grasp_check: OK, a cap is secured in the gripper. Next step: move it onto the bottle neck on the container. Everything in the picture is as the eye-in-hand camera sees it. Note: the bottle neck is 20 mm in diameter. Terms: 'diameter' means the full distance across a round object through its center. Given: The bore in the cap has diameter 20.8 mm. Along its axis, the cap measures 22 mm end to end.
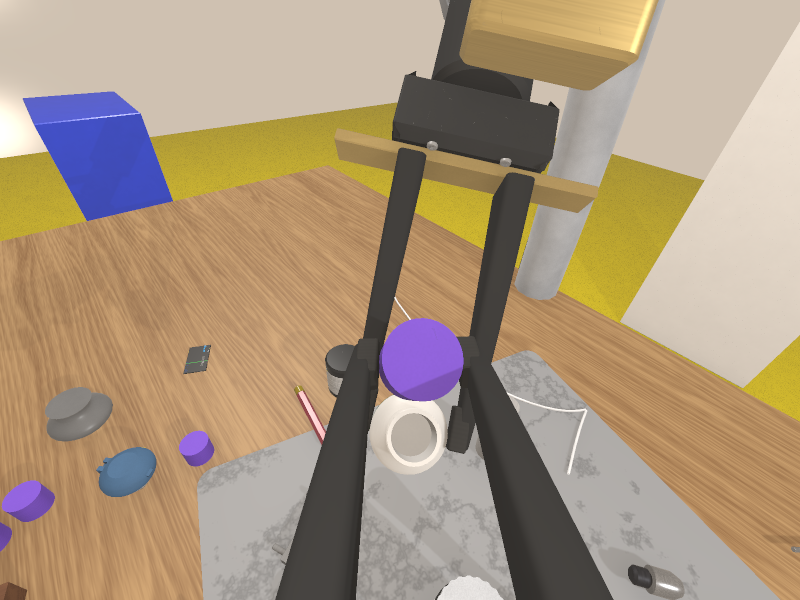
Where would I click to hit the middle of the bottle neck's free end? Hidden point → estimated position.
(414, 437)

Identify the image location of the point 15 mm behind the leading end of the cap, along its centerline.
(419, 360)

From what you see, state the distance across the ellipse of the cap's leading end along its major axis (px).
71 px

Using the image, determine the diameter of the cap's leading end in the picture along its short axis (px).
68 px

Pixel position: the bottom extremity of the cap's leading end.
(413, 400)

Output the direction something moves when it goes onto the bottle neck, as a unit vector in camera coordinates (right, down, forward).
[-0.06, 0.27, 0.96]

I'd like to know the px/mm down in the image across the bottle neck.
3.0

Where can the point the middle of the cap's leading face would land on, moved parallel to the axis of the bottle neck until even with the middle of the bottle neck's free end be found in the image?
(412, 364)

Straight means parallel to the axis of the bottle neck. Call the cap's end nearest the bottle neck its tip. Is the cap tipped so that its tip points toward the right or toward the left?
Its tip points toward the left.

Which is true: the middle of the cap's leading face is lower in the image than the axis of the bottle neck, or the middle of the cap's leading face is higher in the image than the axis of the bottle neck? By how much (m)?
higher, 0.0253 m

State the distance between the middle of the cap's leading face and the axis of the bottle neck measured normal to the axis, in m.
0.0253 m
